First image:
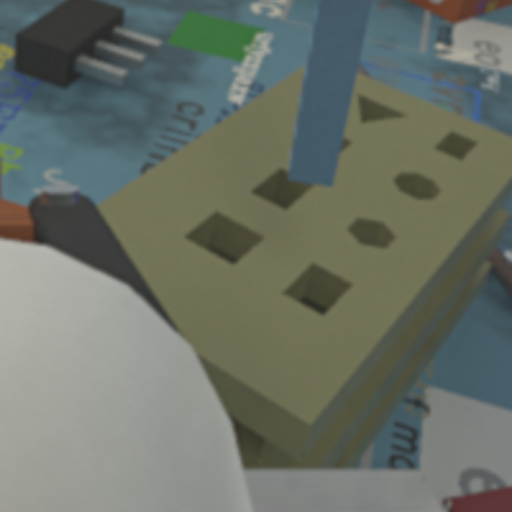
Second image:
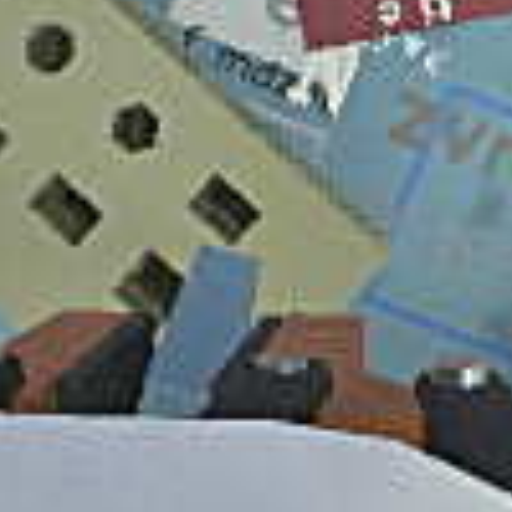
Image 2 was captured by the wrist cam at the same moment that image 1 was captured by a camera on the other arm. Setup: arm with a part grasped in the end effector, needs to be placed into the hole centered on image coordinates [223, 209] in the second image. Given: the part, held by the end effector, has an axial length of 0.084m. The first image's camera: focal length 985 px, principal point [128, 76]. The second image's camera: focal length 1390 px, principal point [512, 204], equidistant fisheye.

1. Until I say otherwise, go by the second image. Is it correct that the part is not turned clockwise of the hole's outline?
Yes
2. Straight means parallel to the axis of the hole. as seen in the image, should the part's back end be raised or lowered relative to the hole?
it should be raised.
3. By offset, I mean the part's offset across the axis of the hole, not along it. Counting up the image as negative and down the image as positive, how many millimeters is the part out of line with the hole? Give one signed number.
+7.8 mm
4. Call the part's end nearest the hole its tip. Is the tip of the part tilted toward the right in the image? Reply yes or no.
no
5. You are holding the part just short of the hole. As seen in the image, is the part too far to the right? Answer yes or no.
Yes
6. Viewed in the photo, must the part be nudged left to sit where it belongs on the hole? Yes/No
Yes
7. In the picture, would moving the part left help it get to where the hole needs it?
Yes
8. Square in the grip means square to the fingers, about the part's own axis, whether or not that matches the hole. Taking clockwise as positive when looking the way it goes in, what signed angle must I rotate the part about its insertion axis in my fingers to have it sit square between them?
-16°
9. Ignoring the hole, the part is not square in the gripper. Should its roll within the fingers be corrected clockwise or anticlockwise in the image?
Anticlockwise
